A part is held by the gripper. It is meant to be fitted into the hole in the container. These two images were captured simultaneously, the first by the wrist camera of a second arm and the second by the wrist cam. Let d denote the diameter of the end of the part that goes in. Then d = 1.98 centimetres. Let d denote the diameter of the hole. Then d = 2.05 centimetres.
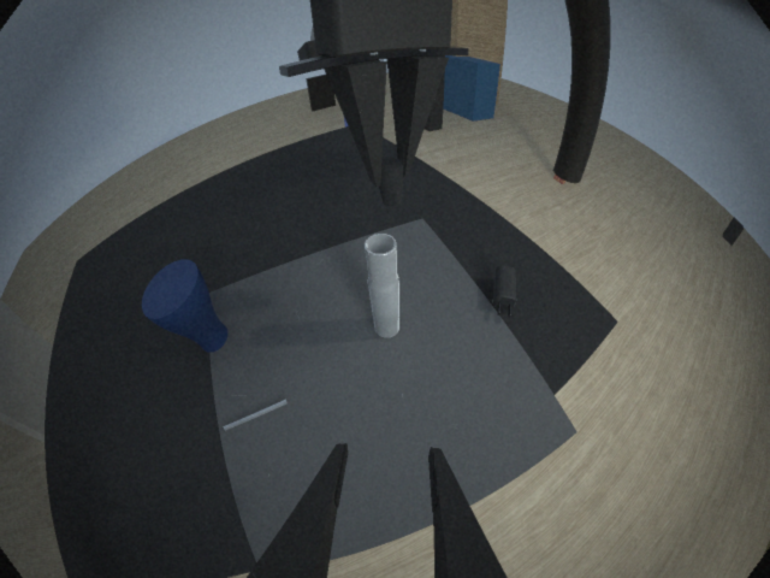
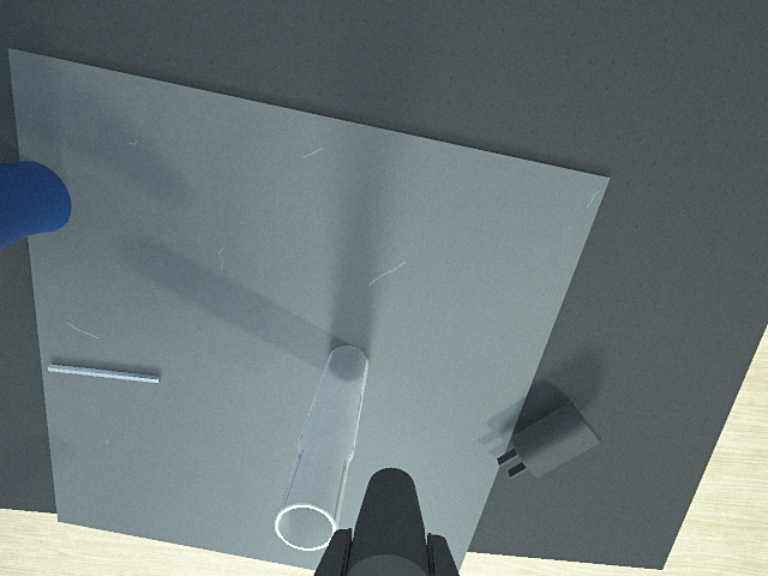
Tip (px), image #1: (392, 201)
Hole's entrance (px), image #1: (380, 243)
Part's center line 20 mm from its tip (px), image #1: (390, 179)
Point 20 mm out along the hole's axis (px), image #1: (378, 222)
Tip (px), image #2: (391, 488)
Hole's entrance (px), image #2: (305, 528)
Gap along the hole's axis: 0.0080 m
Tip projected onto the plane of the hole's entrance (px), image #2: (392, 469)
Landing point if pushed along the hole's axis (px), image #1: (392, 208)
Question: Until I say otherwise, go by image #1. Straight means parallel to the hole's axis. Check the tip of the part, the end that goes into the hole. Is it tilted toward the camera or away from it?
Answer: Toward the camera
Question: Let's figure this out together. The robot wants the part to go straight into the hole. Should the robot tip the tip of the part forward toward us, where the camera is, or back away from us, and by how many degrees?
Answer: Back away from us, 4 degrees.
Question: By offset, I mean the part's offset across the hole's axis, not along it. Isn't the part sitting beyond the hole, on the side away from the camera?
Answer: Yes
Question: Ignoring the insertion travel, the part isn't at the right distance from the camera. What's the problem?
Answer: It's too far from the camera.
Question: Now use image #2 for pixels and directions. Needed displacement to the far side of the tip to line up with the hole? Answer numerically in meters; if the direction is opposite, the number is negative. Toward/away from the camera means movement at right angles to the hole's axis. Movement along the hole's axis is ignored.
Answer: 0.0336
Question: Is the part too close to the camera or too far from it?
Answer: Too close
